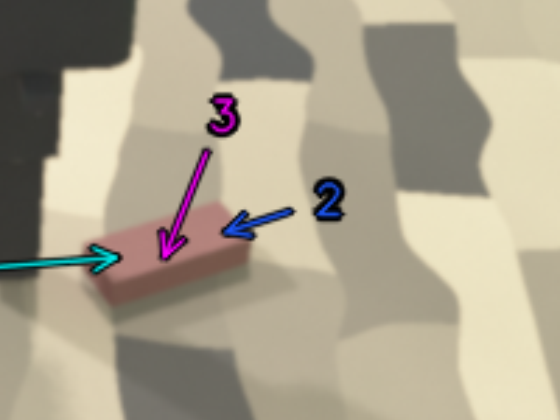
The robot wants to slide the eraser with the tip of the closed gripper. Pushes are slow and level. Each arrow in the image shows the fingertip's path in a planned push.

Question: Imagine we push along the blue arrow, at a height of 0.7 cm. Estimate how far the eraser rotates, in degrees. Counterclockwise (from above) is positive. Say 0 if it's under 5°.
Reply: 0
